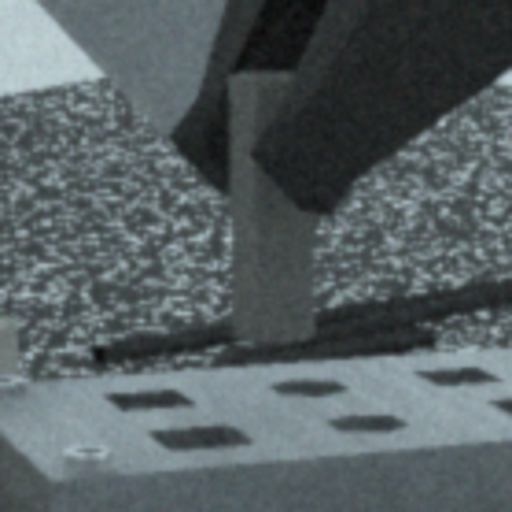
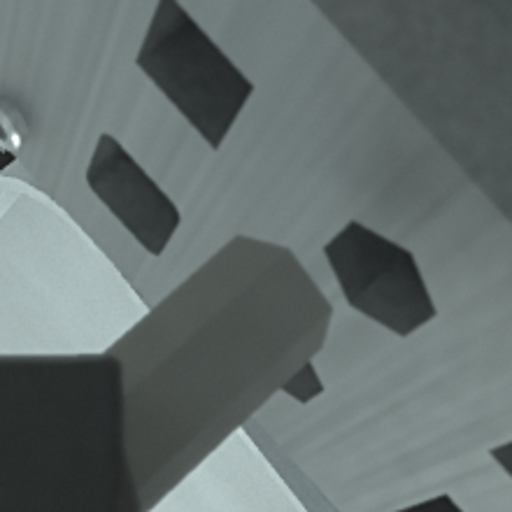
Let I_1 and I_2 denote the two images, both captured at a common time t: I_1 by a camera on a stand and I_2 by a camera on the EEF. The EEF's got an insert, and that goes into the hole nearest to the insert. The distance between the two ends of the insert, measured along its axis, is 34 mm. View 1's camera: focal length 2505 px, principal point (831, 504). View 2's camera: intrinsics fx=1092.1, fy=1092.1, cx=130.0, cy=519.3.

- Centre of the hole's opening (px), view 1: (308, 387)
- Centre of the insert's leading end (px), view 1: (274, 335)
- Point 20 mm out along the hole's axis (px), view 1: (307, 237)
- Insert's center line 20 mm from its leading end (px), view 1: (272, 182)
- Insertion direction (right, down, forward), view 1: [-0.05, 0.96, 0.26]
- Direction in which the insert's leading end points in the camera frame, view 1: [-0.05, 0.96, 0.26]
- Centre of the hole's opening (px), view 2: (378, 280)
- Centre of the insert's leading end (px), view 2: (280, 291)
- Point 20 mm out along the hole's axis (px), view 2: (200, 447)
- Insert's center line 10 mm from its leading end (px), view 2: (188, 375)
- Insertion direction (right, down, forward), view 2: [0.70, -0.66, 0.26]
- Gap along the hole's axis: 7.2 mm
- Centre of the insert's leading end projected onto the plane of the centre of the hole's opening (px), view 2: (343, 234)
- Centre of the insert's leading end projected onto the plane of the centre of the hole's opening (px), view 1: (275, 389)
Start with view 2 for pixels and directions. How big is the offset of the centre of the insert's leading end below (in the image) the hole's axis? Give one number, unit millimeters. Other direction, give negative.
-4.4
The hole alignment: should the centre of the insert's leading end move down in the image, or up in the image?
Down
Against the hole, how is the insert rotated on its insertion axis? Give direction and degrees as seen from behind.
Anticlockwise 19°
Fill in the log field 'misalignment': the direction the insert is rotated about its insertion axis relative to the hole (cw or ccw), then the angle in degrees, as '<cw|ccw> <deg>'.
ccw 19
